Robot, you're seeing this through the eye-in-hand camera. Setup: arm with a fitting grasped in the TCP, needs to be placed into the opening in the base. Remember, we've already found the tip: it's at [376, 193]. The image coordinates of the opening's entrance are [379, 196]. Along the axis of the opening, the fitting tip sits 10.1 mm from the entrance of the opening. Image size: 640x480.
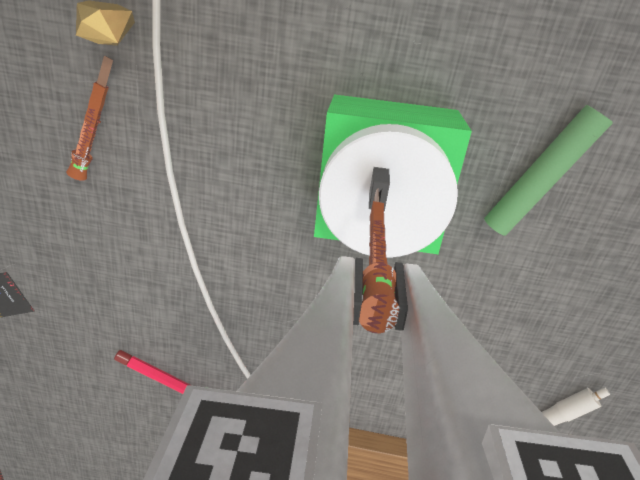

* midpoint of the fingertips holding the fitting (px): [377, 269]
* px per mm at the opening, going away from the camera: 2.4
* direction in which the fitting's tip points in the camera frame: [0.10, -0.47, 0.87]
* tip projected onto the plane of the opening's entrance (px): [376, 182]
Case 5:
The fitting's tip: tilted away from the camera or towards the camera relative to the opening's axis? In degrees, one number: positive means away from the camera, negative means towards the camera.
1
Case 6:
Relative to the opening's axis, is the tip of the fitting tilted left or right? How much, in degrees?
left, 1 degree
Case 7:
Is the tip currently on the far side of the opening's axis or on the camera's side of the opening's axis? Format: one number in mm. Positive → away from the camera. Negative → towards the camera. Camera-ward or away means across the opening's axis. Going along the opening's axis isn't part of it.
-5.7
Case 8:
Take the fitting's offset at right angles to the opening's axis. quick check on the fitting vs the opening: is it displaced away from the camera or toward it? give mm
toward the camera, 5.7 mm
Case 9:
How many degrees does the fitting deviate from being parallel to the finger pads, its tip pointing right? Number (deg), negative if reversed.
0
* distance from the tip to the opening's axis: 5.8 mm
